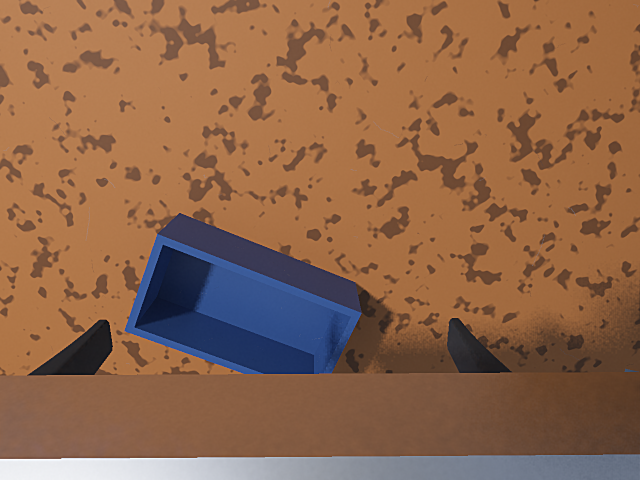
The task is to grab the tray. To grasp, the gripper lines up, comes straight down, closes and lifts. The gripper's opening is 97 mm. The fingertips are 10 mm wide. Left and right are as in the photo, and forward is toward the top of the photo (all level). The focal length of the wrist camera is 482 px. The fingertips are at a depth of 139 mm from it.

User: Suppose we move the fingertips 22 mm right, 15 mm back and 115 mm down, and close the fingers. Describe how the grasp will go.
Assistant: A finger hits the tray on the way in.

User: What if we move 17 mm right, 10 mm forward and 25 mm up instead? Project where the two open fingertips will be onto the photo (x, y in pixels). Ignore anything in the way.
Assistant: (134, 351) and (551, 349)

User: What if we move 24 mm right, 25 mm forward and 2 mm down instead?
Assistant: (190, 249) and (541, 249)

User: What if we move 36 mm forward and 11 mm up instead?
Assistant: (73, 222) and (471, 221)
